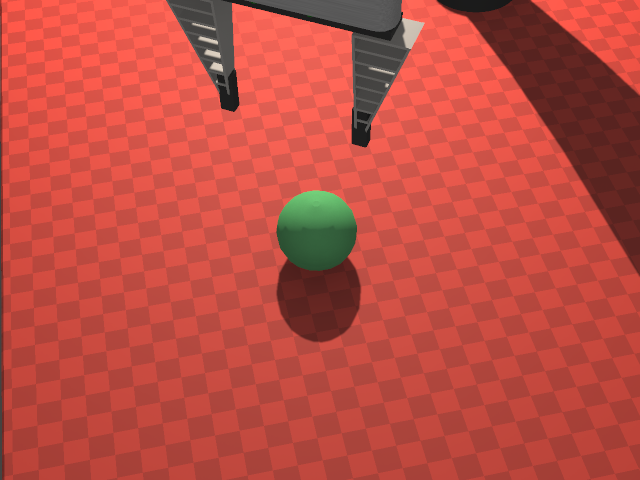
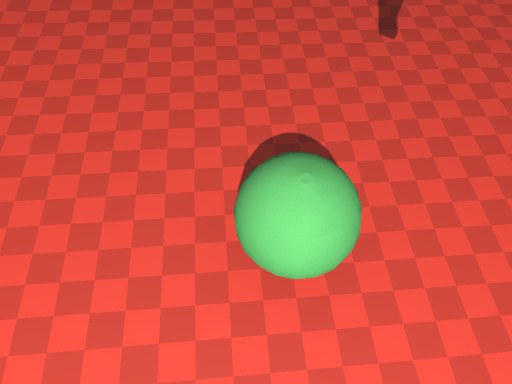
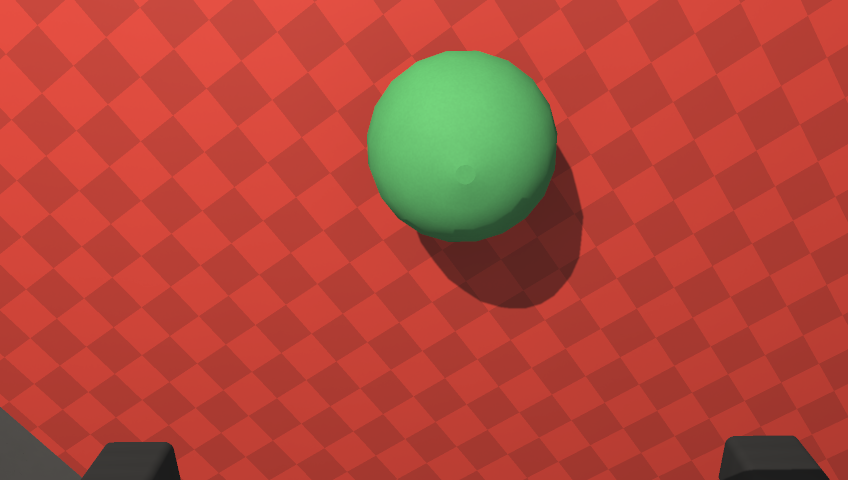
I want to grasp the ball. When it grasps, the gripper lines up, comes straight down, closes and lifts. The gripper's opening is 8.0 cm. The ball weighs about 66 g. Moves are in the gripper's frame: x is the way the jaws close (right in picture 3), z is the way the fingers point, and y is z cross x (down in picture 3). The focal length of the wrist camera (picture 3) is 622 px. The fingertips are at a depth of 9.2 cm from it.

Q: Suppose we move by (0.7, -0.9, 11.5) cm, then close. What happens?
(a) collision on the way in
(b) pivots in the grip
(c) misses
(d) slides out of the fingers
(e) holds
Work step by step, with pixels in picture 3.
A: Open fingertips: (335, 180) and (591, 174)
Their height above the table: 3.6 cm
Way in: clear.
The fingers overlap it by 2.3 cm from their tips.
Width at the pads: 5.6 cm
Once gripped, the pads press on it about 15° from head-on.
Weight: about 66 g
Center of mass: (461, 147), 0.8 cm horizontally from the middle of where it's gripped
The pads can hold that.
Answer: e
